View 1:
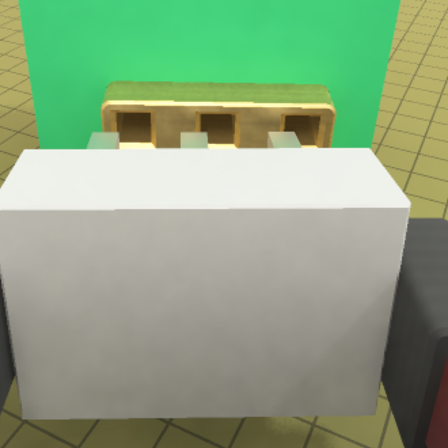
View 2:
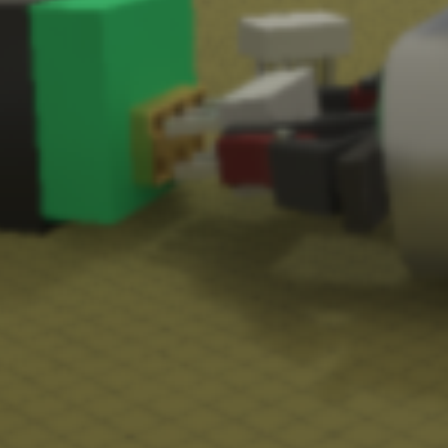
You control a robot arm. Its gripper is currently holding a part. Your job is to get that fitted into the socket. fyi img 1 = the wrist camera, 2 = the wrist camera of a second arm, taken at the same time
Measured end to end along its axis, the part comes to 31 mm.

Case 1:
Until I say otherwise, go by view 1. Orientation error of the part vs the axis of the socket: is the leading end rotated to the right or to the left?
left
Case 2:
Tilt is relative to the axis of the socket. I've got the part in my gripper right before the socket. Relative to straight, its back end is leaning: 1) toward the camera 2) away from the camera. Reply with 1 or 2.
1
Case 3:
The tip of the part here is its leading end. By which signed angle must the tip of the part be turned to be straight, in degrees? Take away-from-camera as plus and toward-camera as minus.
-9.5°
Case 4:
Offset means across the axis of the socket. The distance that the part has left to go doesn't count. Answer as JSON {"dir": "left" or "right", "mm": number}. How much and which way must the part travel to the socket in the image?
{"dir": "right", "mm": 3.3}
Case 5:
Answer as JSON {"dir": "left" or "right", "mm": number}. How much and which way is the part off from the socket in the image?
{"dir": "left", "mm": 3.3}
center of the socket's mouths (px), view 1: (216, 167)
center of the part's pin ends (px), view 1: (193, 183)
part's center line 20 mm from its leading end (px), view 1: (197, 259)
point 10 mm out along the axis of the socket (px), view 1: (217, 207)
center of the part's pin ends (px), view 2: (191, 139)
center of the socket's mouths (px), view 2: (181, 135)
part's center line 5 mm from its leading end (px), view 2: (207, 137)
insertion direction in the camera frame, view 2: [-0.95, -0.07, 0.30]
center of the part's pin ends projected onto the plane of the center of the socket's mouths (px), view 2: (175, 138)
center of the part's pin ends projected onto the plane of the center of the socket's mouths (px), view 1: (193, 166)
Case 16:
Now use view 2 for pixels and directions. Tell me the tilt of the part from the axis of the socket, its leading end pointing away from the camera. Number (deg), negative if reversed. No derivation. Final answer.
0.5
